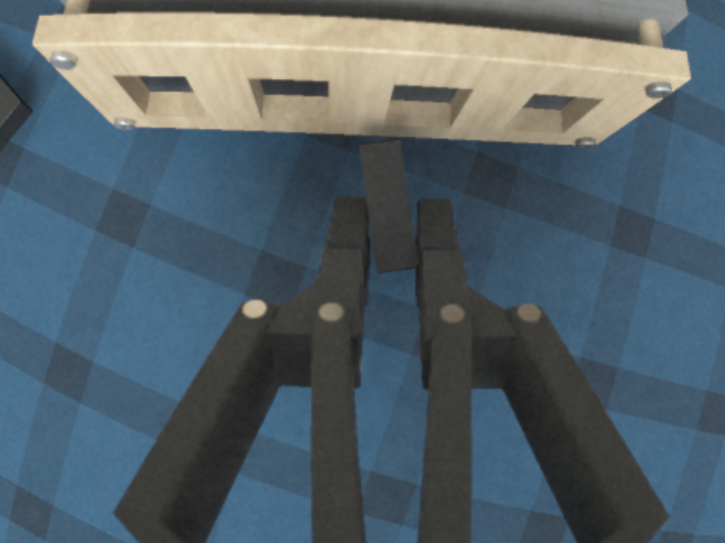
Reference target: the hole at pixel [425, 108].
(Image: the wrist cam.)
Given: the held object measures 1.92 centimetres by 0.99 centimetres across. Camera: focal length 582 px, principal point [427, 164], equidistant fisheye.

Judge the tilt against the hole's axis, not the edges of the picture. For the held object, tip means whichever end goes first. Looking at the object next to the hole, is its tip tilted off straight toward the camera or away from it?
Its tip is tilted off toward the camera.
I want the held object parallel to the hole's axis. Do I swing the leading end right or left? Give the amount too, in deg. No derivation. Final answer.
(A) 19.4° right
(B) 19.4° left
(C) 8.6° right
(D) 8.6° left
C
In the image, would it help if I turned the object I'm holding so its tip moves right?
Yes
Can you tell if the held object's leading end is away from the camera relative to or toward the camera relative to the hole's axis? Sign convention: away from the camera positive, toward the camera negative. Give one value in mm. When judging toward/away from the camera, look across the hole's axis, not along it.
12
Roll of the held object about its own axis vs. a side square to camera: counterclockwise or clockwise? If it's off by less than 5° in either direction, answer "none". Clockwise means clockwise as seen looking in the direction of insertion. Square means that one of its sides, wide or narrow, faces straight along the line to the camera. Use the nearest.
none
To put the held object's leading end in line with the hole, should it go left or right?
Right
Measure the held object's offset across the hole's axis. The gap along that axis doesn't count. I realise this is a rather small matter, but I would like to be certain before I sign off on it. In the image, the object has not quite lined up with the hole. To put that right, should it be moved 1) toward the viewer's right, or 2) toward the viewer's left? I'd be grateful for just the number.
1
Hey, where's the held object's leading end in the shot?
[380, 148]
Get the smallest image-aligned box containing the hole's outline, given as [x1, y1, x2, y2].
[383, 84, 474, 127]
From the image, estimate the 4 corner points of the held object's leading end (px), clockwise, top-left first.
[360, 143], [398, 138], [397, 153], [363, 158]
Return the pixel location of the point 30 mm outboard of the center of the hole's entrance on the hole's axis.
[425, 234]
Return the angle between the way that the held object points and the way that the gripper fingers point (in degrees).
46.1°
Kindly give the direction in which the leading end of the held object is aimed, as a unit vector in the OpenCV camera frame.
[-0.15, -0.97, 0.17]
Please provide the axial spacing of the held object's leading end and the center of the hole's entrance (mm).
6 mm
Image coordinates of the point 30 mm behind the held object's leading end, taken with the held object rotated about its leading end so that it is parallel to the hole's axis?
[378, 268]
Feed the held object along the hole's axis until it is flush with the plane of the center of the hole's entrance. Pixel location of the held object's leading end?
[380, 124]
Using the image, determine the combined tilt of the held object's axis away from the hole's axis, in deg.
9.8°
